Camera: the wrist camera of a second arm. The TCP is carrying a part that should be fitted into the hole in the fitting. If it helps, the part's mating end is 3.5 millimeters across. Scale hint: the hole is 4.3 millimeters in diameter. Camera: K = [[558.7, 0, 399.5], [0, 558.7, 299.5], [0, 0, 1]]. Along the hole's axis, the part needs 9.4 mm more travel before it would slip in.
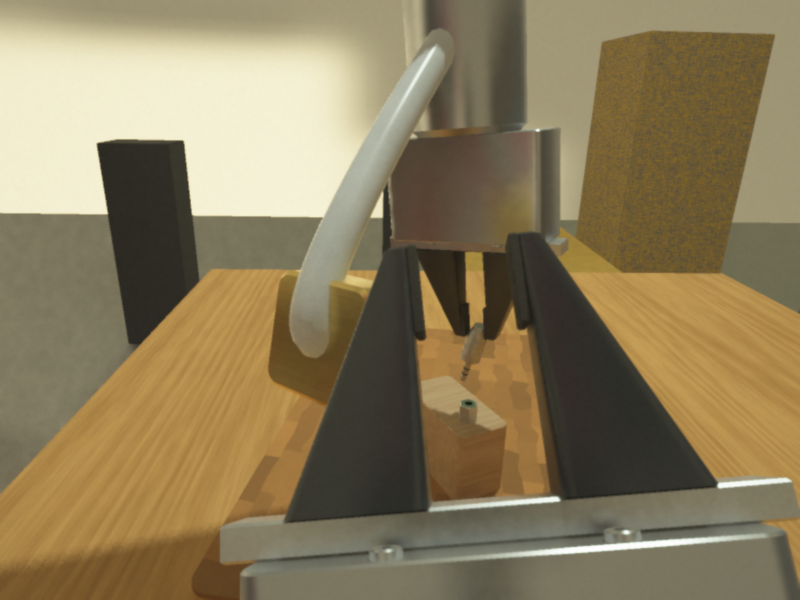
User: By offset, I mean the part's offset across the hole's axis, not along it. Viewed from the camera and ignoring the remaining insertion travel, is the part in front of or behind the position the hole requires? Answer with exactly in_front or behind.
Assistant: behind
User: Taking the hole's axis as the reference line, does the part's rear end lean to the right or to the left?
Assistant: Right
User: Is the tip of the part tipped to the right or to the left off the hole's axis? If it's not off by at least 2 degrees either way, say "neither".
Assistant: Left
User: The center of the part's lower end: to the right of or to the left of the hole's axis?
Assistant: Left
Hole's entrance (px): (468, 403)
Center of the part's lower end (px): (462, 380)
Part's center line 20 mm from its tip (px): (473, 349)
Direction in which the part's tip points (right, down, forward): [-0.22, 0.87, 0.45]
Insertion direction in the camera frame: [-0.02, 0.94, 0.35]
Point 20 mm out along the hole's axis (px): (471, 369)
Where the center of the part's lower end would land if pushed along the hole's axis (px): (461, 395)
